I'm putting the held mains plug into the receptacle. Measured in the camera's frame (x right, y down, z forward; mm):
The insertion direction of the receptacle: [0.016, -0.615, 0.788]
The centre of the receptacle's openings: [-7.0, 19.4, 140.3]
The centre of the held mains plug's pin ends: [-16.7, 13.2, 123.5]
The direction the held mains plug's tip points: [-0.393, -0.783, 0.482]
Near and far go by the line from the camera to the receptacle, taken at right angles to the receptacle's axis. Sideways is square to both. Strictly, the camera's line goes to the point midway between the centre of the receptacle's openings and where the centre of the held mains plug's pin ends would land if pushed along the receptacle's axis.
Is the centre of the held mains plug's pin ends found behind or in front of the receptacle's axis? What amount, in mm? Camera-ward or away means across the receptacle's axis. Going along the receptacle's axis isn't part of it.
13.8 mm in front
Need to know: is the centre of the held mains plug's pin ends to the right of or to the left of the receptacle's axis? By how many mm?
11.6 mm left
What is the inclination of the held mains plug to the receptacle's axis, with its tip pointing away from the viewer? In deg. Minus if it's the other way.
-17
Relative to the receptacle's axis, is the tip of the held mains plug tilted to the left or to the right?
Left
